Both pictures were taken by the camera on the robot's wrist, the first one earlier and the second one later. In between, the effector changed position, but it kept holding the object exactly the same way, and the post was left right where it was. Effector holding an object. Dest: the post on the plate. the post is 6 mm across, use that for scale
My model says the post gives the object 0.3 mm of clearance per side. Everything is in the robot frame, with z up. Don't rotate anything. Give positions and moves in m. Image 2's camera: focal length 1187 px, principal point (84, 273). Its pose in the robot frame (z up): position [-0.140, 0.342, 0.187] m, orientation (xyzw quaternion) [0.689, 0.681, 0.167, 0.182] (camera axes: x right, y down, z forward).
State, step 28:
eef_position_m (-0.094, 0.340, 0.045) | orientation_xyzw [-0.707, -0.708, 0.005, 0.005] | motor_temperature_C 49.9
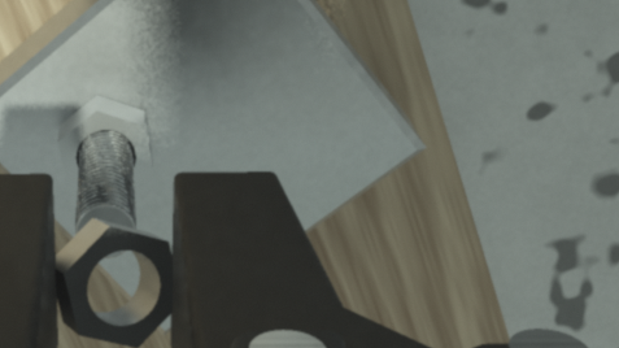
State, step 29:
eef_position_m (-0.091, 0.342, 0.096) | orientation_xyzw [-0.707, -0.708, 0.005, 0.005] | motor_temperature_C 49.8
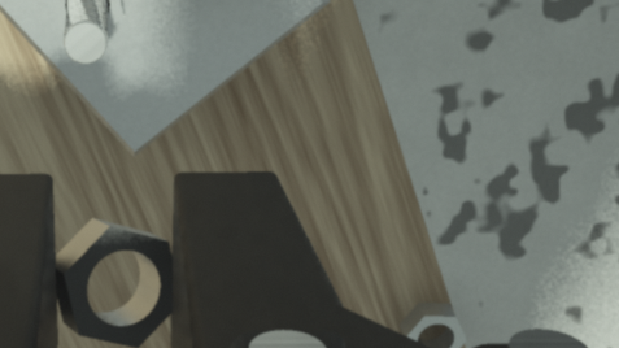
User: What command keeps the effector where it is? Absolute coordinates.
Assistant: (-0.091, 0.342, 0.096)
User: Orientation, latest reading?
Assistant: [-0.707, -0.708, 0.005, 0.005]
